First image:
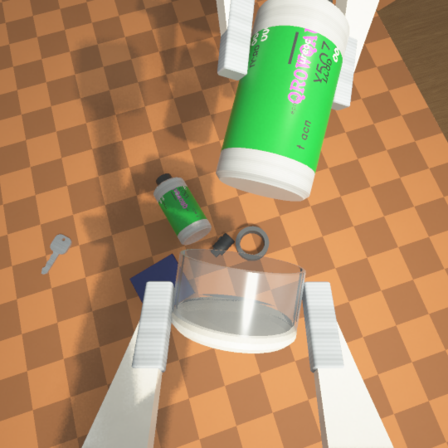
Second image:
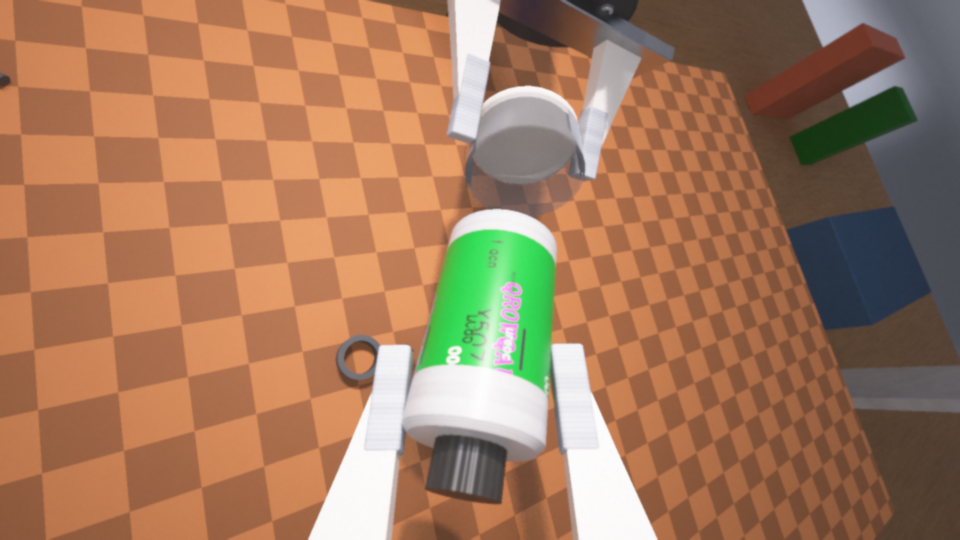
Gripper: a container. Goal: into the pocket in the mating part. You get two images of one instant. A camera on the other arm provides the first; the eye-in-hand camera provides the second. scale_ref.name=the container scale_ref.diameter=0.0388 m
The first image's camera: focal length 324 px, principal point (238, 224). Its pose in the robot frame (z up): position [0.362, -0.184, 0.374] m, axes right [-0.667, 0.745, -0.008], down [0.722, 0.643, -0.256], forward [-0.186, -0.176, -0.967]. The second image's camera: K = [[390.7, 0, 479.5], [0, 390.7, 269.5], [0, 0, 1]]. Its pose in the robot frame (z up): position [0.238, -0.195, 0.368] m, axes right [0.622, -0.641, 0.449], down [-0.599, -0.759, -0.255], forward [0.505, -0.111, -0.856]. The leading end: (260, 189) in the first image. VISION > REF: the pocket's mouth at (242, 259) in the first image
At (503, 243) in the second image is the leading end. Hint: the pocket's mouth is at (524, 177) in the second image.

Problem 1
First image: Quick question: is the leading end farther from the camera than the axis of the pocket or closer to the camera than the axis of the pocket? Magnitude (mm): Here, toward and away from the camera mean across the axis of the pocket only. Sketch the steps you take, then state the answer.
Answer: The first image: leading end at (260, 189), pocket at (242, 259)
The second image: leading end at (503, 243), pocket at (524, 177)
Let g be the gap along the axis, d the offset away from the first image's camera, and s the offset to the right in the first image
s ≈ 3.0 mm
In the first image it looks 28.9 mm out along the axis: 0.99 g + 0.13 d = 28.9
In the second image it looks -8.4 mm across the axis (right is positive): -0.58 d - 0.82 s = -8.4
Solving: g = 27.8 mm, d = 10.2 mm
Answer: farther, 10.2 mm

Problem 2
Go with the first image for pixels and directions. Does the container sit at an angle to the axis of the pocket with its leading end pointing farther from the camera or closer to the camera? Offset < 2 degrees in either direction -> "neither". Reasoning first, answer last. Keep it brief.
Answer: If it were straight, the container would be seen about 95° from end-on
It's seen about 98° from end-on
Its rear end leans 98 - 95 = 3° farther from the camera, so its leading end points closer to the camera
Answer: closer

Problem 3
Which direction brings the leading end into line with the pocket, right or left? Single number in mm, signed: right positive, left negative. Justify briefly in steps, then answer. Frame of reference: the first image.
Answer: Leading end at (260, 189), pocket at (242, 259)
Gap along the axis ≈ 27.7 mm
Pushed straight in, it lands at (250, 257)
Its miss has a component of 7.7 px right
Scale that way ≈ 2.56 px/mm
Offset = 7.7 / 2.56 = 3.0 mm
Answer: -3.0

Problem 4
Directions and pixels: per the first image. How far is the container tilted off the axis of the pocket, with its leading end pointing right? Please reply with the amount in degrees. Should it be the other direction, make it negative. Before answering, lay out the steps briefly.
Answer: Leading end at (260, 189)
50 mm back along its center line: (290, 72)
If it were straight, that would be at (279, 66)
The difference has a component of 12.5 px right
At about 2.47 px/mm, that's 12.5 / 2.47 = 5.1 mm
Its rear end leans asin(5.1 / 50) = 6° that way, so its leading end points left
Answer: -6
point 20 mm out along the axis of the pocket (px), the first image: (250, 206)
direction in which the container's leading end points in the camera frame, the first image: [-0.25, 0.97, -0.03]
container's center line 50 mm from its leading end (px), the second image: (482, 372)
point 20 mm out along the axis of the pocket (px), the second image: (525, 214)
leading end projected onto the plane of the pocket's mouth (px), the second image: (503, 191)
